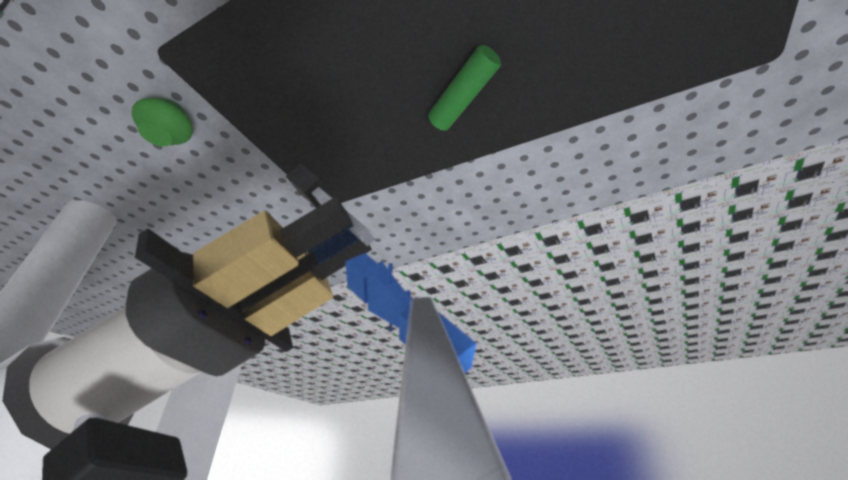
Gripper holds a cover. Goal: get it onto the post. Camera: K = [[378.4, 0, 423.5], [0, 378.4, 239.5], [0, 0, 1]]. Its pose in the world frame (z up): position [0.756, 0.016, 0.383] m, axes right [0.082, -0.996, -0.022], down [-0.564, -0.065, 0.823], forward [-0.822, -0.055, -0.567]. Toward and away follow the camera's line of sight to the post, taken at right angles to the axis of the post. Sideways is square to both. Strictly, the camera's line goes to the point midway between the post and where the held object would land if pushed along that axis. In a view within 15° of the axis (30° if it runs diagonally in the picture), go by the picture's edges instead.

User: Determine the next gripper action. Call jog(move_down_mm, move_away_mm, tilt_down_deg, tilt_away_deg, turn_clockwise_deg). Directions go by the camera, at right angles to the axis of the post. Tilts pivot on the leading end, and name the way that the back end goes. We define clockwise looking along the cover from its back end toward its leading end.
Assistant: jog(-16.3, 6.6, 2, -3, -28)
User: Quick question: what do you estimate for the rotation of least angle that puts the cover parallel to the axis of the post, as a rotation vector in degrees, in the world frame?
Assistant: [-3, 1, 2]
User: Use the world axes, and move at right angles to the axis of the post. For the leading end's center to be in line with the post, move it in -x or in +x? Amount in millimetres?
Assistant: 0.1 mm -x
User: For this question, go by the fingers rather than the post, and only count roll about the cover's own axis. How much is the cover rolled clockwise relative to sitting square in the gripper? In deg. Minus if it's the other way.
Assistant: 2
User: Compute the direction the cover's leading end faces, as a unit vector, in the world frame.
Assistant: [-0.29, 0.66, -0.70]
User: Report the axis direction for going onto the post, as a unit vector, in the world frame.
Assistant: [-0.32, 0.61, -0.73]
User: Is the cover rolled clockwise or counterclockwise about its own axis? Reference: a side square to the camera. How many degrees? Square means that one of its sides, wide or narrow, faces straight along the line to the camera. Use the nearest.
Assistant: 33° clockwise
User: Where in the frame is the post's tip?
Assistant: (367, 237)
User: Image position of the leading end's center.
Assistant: (356, 269)
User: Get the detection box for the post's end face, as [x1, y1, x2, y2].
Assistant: [361, 229, 374, 245]
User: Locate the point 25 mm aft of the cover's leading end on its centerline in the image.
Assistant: (386, 296)
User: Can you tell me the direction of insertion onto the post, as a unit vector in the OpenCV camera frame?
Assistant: [-0.61, -0.46, 0.64]
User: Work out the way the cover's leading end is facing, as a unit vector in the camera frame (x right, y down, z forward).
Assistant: [-0.66, -0.45, 0.60]
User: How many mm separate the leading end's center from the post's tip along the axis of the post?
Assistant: 17.2 mm
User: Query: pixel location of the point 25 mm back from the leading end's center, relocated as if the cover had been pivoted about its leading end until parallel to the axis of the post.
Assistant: (383, 297)
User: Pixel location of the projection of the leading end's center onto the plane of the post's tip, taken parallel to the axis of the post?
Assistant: (340, 253)
